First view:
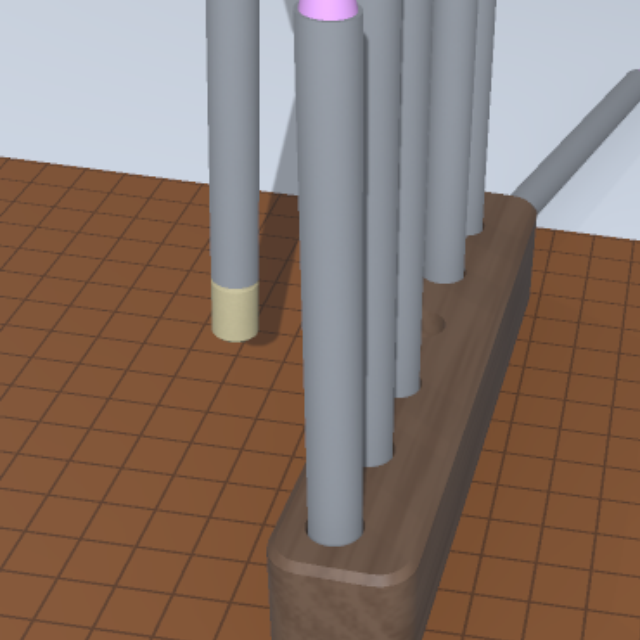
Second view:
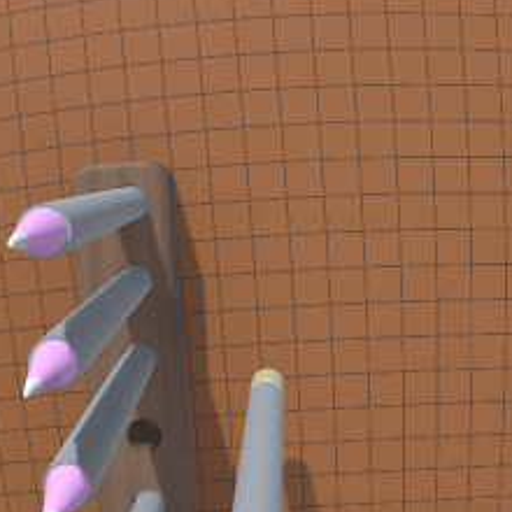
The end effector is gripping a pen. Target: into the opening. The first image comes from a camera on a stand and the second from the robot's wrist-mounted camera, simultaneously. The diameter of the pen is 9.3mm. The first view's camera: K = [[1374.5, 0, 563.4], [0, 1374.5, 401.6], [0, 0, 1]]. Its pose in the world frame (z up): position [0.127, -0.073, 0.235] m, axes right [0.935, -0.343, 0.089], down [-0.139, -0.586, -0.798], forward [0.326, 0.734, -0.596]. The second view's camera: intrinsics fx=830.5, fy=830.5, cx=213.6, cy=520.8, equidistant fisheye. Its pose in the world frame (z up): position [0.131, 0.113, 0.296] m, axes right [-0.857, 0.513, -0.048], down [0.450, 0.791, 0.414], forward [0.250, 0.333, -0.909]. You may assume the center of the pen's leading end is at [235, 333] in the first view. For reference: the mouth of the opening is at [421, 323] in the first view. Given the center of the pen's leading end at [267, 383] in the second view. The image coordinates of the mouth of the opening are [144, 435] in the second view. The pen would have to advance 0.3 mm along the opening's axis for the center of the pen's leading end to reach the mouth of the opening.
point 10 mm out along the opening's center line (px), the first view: [422, 283]
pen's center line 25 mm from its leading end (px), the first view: [234, 226]
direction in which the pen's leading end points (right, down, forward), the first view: [-0.13, 0.81, 0.57]
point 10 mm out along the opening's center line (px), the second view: [139, 447]
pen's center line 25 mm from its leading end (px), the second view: [265, 412]
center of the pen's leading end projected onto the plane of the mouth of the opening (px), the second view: [267, 383]
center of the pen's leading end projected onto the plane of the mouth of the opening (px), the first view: [235, 334]
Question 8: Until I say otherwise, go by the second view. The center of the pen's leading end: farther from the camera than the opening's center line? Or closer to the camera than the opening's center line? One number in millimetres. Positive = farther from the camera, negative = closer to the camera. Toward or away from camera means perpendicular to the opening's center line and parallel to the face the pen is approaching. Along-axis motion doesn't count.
-22
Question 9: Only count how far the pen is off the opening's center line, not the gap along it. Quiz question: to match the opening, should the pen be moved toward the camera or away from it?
Away from it
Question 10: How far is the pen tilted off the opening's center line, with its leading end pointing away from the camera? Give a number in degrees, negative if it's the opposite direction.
-2
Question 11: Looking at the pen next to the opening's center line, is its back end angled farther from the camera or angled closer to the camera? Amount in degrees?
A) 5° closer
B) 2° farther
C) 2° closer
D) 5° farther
B
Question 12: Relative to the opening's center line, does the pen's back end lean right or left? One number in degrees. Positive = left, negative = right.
2
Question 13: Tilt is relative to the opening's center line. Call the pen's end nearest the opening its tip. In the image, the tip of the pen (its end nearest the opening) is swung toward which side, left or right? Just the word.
right
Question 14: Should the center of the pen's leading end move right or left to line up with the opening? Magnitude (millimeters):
31 mm left
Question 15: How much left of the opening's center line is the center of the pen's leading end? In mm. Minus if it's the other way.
-31
